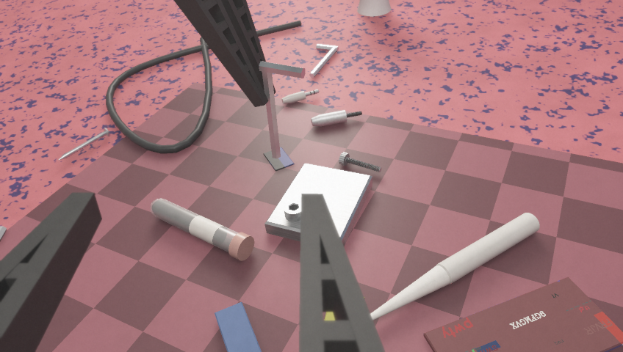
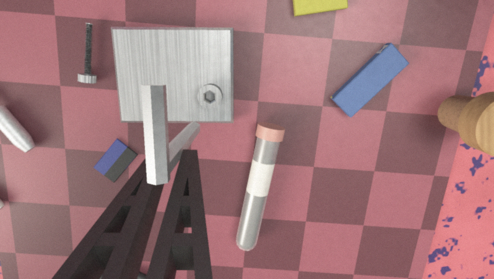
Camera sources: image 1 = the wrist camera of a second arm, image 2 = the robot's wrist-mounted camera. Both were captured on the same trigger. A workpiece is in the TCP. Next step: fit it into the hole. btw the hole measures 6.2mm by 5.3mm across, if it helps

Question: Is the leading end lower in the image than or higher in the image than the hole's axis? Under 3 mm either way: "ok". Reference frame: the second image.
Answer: Lower

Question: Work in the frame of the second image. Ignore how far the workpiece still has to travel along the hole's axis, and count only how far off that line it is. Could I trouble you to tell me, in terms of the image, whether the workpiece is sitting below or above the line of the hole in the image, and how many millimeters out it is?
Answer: Below, 8.0 mm

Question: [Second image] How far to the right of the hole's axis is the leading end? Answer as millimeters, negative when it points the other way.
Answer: -2.9

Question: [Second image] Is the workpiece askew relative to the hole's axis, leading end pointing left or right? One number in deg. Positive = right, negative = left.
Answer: 0

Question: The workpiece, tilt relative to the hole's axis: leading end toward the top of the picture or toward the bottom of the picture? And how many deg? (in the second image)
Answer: 3° down

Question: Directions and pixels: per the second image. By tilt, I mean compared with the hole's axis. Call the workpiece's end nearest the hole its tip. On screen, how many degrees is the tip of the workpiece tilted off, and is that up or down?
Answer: 3°, down

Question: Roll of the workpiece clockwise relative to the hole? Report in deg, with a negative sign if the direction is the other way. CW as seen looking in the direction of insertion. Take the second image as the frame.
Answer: 0
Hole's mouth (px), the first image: [293, 206]
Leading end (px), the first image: [276, 156]
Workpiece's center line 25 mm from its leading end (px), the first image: [272, 121]
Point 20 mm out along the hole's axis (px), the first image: [289, 183]
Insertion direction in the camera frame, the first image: [0.09, 0.76, 0.64]
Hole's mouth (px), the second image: [209, 97]
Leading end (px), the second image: [194, 127]
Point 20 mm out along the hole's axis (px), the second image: [205, 102]
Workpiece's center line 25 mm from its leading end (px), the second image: [183, 140]
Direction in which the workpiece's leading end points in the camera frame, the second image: [-0.01, -0.21, 0.98]
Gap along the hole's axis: 36.9 mm
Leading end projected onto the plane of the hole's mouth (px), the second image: [204, 111]
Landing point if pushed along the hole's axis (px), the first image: [284, 201]

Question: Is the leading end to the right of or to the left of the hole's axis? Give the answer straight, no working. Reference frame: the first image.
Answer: Left

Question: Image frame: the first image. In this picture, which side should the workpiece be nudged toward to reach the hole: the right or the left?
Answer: It should be nudged toward the right.
